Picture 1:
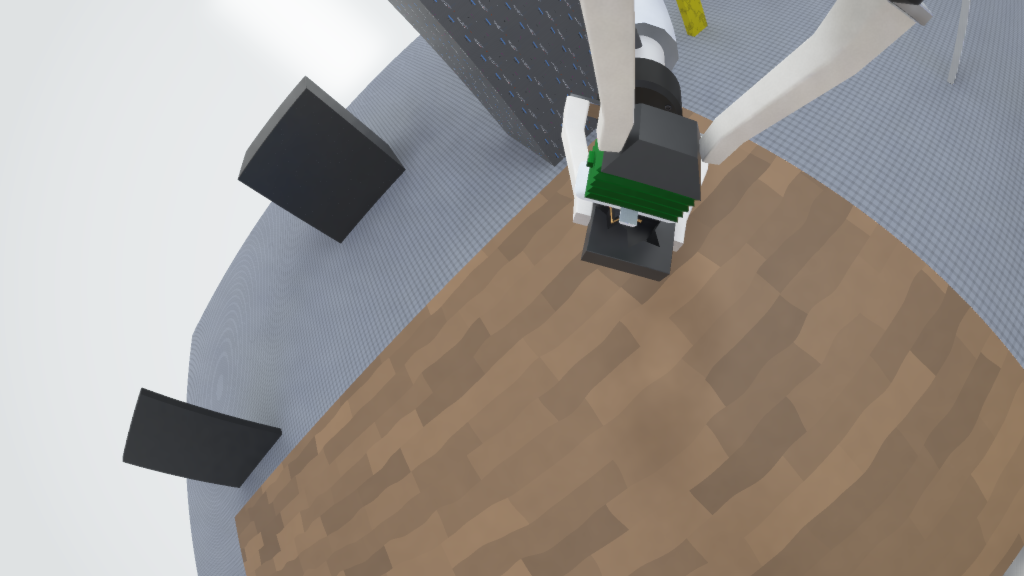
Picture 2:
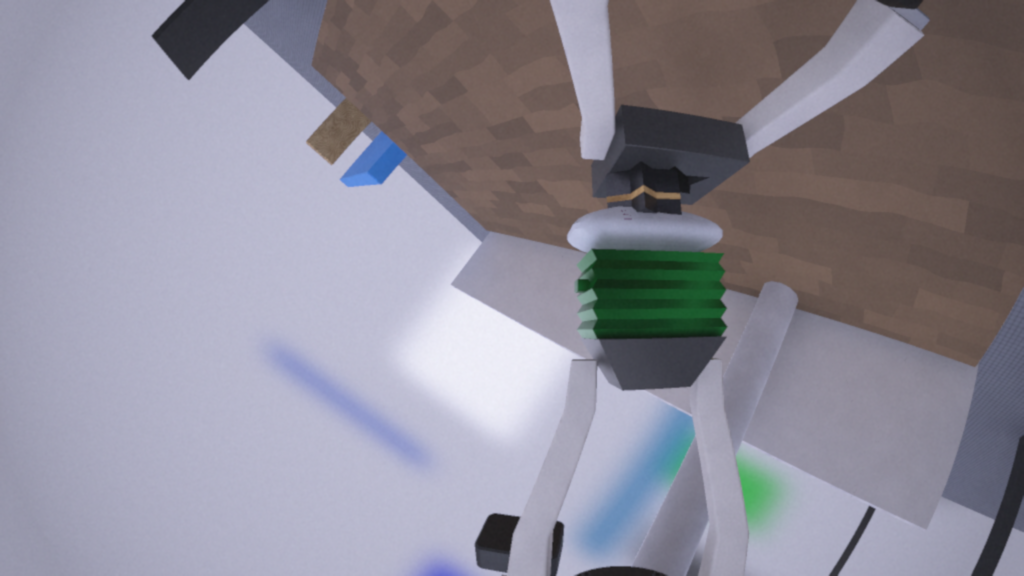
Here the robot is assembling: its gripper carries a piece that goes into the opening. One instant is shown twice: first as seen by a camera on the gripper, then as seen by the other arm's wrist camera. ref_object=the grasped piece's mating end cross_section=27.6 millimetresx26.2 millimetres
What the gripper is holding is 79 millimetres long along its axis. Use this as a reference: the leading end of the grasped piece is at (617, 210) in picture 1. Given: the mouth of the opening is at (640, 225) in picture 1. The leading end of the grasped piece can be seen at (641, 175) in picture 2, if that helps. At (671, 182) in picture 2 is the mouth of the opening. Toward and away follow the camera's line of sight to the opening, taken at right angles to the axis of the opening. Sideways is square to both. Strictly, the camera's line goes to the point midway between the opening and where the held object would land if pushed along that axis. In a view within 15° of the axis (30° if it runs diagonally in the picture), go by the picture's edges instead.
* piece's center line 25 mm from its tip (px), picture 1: (630, 190)
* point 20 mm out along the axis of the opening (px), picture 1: (652, 210)
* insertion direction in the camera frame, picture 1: [-0.02, 0.25, 0.97]
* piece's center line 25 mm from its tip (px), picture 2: (646, 237)
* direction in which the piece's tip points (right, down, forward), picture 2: [0.01, -0.99, 0.11]
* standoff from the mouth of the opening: 0.3 mm
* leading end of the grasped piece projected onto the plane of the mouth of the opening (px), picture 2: (641, 174)
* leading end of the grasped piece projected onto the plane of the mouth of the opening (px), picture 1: (617, 210)

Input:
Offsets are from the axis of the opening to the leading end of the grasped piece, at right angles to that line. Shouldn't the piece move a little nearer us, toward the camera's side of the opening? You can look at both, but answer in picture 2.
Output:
No

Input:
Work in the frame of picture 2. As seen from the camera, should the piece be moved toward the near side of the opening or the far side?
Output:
far

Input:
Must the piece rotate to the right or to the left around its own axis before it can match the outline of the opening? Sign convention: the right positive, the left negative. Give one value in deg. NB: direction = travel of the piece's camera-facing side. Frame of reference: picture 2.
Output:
2

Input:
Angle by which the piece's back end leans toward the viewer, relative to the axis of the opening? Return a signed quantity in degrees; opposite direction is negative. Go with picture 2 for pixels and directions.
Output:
-1

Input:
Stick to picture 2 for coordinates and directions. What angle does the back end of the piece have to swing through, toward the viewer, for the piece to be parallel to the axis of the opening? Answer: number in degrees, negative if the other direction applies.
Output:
1

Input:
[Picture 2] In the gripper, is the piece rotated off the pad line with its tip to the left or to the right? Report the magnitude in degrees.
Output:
0°
